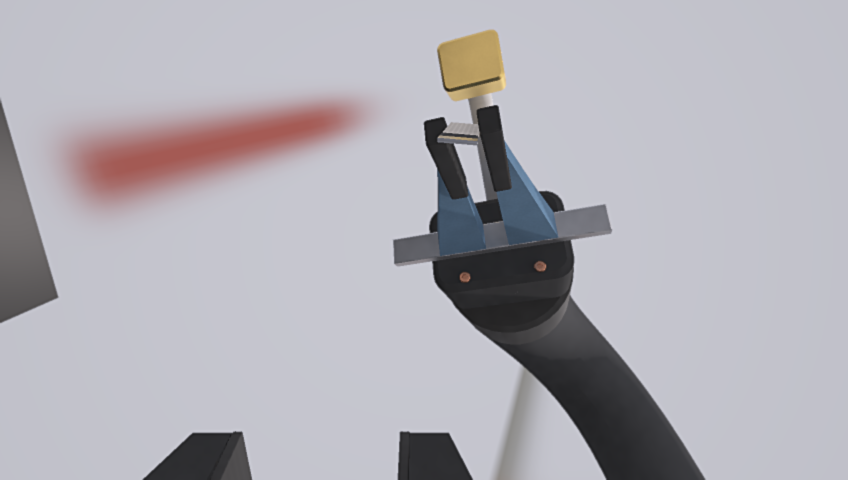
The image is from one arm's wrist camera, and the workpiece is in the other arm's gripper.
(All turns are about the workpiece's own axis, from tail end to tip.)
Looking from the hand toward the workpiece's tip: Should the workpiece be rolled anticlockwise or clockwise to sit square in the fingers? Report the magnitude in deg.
Clockwise, 17°

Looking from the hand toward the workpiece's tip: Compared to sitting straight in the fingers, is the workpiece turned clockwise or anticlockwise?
Anticlockwise

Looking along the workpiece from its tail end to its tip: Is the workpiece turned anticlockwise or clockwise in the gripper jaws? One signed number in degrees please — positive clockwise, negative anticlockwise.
-17

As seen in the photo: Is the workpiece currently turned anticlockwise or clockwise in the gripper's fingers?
Clockwise
